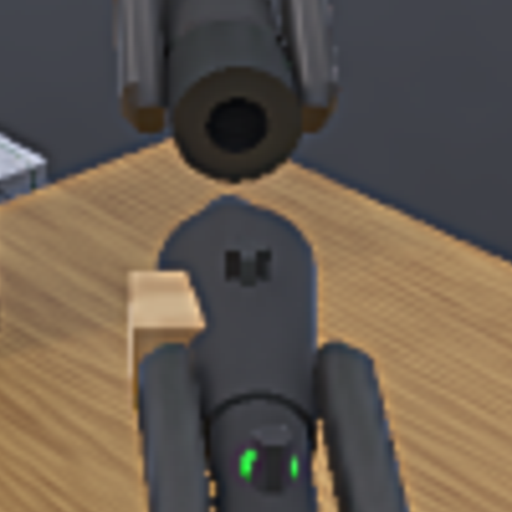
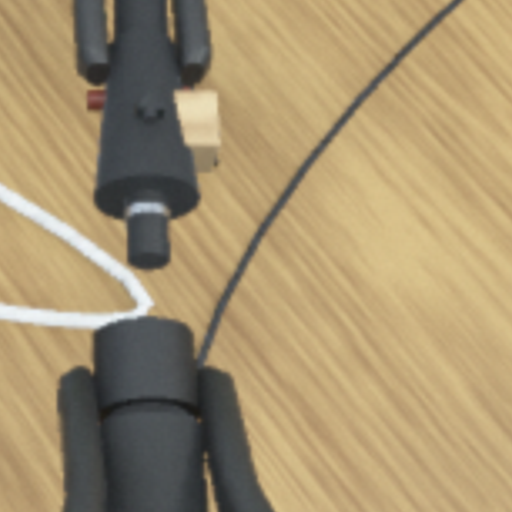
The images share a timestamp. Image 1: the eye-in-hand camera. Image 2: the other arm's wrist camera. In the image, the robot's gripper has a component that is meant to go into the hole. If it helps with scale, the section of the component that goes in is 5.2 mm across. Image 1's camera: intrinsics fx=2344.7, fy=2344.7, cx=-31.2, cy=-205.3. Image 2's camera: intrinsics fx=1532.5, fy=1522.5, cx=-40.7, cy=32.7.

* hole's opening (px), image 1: (237, 125)
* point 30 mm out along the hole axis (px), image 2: (126, 110)
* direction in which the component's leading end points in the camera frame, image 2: [-0.04, 0.83, -0.55]
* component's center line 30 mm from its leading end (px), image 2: (141, 52)
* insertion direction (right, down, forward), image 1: [0.00, -0.35, 0.94]

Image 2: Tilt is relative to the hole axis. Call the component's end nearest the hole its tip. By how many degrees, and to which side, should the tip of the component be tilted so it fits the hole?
2° to the right

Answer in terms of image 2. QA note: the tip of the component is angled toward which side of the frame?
Left
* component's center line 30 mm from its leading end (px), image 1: (257, 435)
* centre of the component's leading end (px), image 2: (148, 261)

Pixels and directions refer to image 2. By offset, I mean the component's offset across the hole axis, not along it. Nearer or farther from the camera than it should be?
farther

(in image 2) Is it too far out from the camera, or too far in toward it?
Too far out from the camera, 3 mm.
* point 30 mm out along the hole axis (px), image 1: (280, 315)
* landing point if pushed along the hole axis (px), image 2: (155, 346)
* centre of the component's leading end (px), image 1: (228, 220)
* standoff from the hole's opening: 11 mm
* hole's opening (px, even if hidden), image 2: (142, 336)
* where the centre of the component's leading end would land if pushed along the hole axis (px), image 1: (215, 157)
